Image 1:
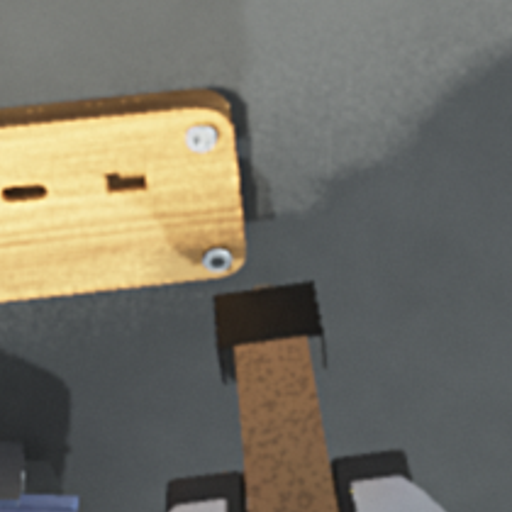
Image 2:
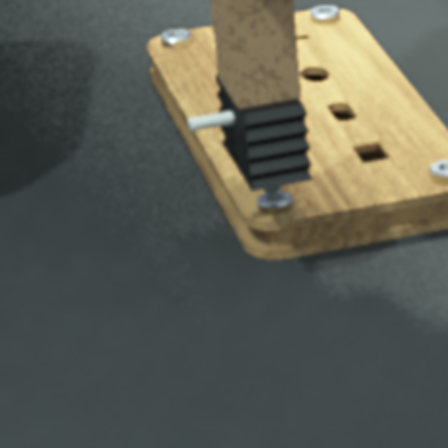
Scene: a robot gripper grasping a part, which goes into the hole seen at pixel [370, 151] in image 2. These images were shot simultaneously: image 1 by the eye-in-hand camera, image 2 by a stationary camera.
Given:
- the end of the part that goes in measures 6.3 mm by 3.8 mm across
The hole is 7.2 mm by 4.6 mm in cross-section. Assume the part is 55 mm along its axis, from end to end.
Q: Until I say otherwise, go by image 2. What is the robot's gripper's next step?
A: Move the part 16.7 mm right and 26.9 mm away from the camera. Then push it straight in.

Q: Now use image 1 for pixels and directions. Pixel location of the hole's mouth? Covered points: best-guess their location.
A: (126, 182)

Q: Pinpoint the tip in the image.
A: (263, 286)

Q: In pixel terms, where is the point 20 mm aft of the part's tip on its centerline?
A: (274, 373)

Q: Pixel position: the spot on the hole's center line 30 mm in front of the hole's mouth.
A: (115, 308)

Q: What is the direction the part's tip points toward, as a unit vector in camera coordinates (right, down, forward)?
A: [-0.10, -0.50, 0.86]

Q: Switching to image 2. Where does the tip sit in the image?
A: (269, 190)

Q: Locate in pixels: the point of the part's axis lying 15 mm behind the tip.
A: (261, 101)

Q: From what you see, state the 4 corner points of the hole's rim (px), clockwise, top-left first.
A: (351, 145), (378, 141), (390, 157), (363, 162)

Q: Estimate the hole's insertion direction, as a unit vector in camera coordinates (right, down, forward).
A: [0.04, 0.87, 0.48]

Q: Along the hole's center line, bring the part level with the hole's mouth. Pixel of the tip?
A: (273, 231)

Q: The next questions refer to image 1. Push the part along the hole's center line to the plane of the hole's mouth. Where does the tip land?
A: (260, 260)
